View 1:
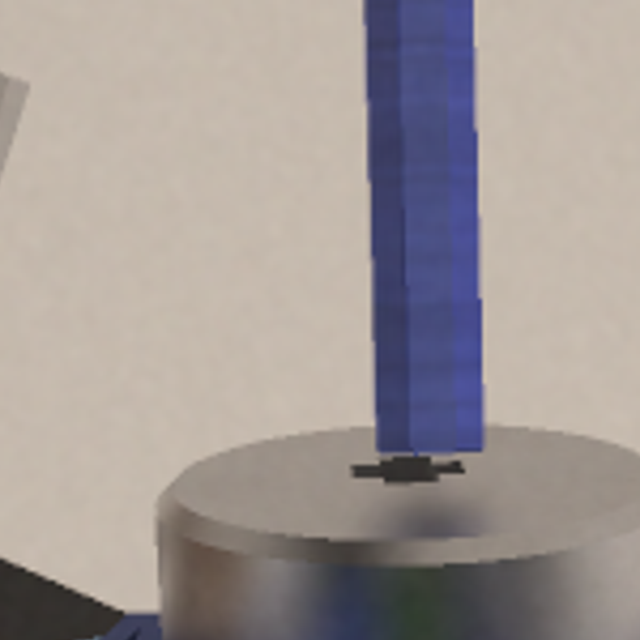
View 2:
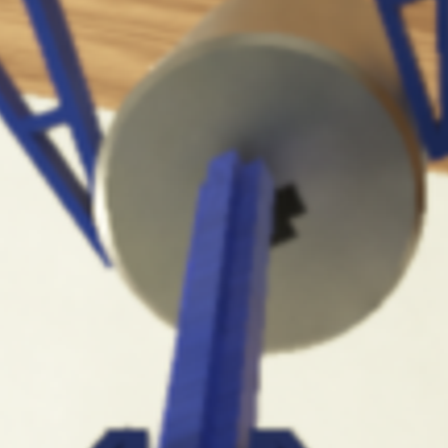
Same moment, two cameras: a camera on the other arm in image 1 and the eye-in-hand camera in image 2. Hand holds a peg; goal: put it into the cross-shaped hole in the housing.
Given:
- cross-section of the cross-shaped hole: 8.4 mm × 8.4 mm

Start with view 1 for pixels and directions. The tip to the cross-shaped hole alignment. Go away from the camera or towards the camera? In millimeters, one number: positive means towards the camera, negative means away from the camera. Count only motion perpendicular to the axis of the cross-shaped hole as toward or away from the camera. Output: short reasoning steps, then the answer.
View 1: tip at (429, 451), cross-shaped hole at (407, 469)
View 2: tip at (237, 182), cross-shaped hole at (267, 211)
Let g be the gap along the axis, d the offset away from view 1's camera, and s the offset to the right in view 1
s ≈ 1.6 mm
In view 1 it looks 1.3 mm out along the axis: 0.97 g + 0.23 d = 1.3
In view 2 it looks -1.9 mm out along the axis: 0.23 g + 0.73 d + 0.65 s = -1.9
Solving: g = 2.5 mm, d = -4.8 mm
Answer: -4.8

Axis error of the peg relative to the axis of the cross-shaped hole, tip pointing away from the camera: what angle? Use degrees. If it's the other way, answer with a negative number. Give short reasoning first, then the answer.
If it were straight, the peg would be seen about 77° from end-on
It's seen about 86° from end-on
Its rear end leans 86 - 77 = 9° away from the camera, so its tip points towards the camera
Answer: -9
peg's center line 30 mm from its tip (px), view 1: (418, 32)
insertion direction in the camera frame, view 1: [0.02, 0.98, 0.19]
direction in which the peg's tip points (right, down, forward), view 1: [0.03, 1.00, 0.03]
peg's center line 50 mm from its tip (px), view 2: (214, 373)
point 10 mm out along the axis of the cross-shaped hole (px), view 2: (259, 230)
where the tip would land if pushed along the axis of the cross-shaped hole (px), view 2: (239, 178)
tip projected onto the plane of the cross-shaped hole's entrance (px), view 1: (430, 484)
